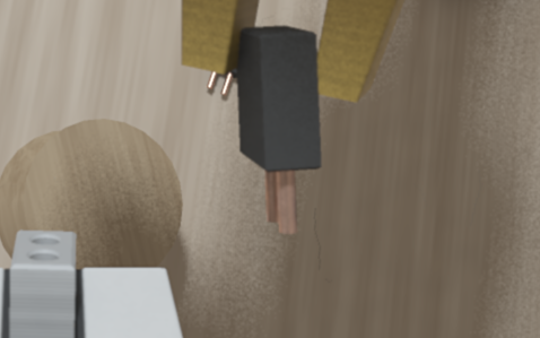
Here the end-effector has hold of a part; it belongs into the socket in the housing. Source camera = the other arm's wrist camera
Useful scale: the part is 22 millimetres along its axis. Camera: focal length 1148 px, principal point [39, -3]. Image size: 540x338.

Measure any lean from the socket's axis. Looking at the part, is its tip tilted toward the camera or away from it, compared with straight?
toward
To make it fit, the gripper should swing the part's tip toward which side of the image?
Left
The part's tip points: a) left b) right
b
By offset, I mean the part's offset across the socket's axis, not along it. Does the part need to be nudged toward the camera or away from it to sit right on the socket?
Toward it
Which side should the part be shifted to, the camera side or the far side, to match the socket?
The camera side, 8.6 mm.
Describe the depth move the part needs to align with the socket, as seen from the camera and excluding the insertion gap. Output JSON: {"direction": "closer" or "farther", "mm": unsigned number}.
{"direction": "closer", "mm": 8.6}
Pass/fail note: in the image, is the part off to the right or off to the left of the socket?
Off to the right
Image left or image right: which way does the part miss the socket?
Image right
